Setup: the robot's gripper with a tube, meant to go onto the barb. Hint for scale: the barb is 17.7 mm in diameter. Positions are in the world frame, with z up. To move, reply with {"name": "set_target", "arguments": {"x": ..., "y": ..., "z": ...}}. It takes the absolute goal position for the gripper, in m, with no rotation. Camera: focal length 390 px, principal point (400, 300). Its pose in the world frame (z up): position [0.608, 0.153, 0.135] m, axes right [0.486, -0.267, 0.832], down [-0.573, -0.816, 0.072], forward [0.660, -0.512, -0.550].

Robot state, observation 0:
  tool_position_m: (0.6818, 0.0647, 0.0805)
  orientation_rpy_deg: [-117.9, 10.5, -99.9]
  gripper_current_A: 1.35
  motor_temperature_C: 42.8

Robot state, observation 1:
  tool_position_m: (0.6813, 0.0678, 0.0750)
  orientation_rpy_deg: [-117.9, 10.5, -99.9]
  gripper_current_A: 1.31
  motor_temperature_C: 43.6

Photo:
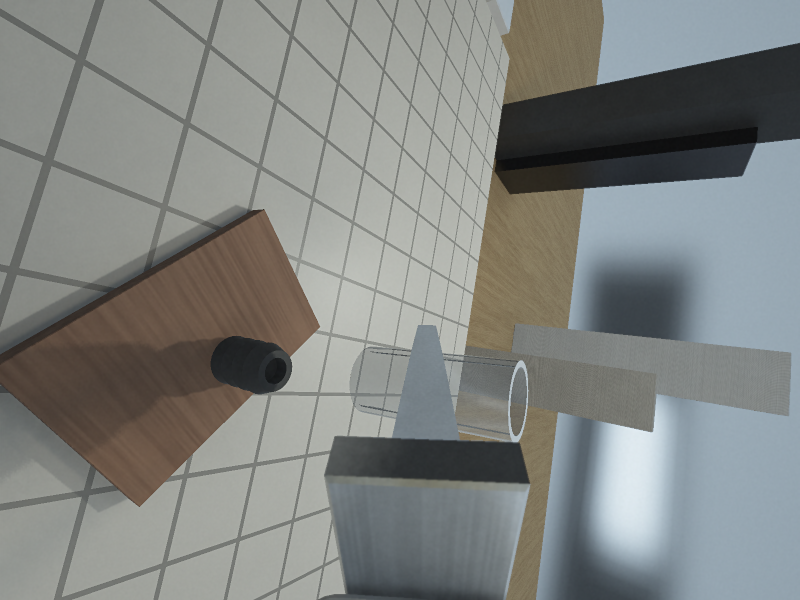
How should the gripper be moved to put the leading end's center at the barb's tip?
{"name": "set_target", "arguments": {"x": 0.6681, "y": 0.0779, "z": 0.0487}}

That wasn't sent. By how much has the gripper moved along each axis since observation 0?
(-0.0005, 0.0031, -0.0055)
